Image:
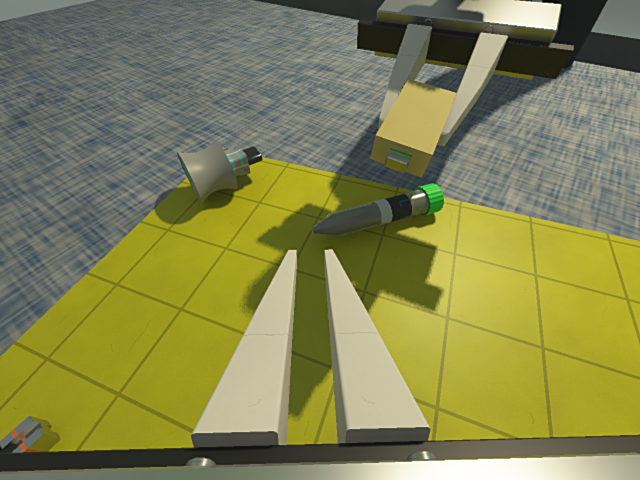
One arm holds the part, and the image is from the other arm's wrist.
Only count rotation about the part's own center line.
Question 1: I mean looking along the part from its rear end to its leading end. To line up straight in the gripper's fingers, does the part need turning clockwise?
Yes
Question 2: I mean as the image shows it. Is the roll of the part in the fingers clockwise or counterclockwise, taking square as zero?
Clockwise
